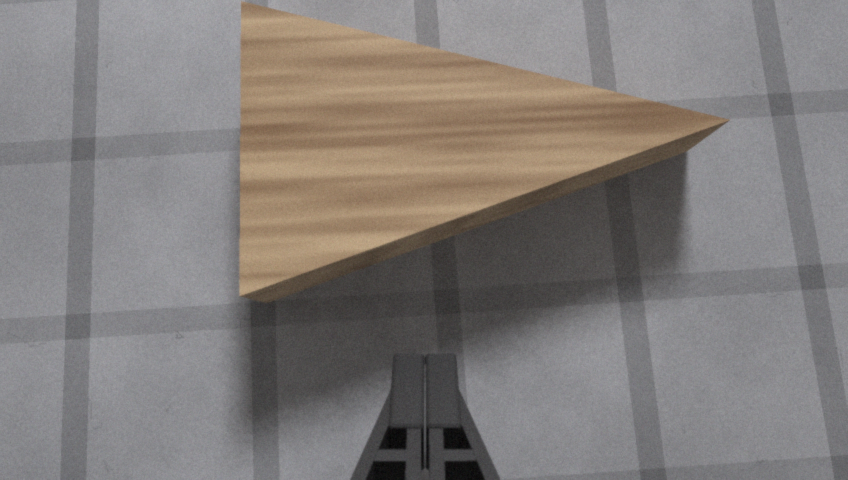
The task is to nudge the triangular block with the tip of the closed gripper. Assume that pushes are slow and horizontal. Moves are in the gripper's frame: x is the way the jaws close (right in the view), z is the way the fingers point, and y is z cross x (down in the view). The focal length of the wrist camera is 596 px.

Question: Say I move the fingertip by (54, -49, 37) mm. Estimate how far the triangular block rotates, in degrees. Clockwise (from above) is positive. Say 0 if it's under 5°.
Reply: -13
